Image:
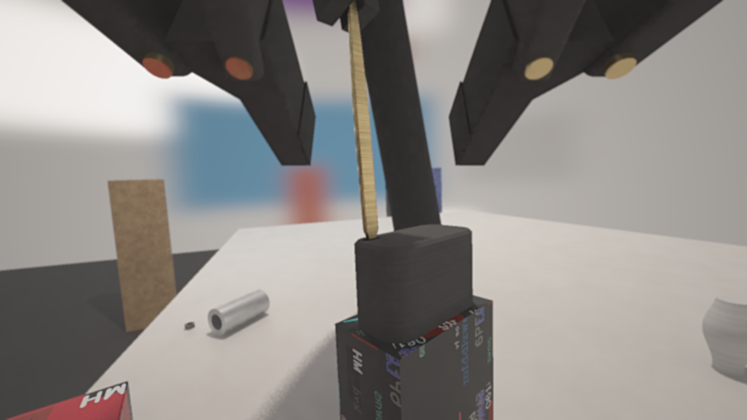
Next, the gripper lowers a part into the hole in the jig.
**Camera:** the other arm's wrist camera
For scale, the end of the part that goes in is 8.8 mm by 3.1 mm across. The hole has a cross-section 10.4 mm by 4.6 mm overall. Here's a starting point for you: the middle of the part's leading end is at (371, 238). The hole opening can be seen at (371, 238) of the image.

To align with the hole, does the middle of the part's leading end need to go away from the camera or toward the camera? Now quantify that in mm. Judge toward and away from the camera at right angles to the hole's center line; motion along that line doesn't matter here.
Unclear from this view: probably between 9.0 mm toward and 3.0 mm away. A closer look or another angle would help.
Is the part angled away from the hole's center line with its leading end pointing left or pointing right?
Right
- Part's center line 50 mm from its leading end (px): (362, 133)
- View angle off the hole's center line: 79°
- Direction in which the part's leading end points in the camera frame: [0.08, 0.99, 0.06]
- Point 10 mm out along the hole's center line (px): (370, 218)
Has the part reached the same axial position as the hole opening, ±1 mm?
Yes
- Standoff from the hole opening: 0.3 mm
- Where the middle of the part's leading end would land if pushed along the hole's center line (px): (371, 238)
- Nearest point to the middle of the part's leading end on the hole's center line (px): (371, 238)
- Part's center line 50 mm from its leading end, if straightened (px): (367, 132)
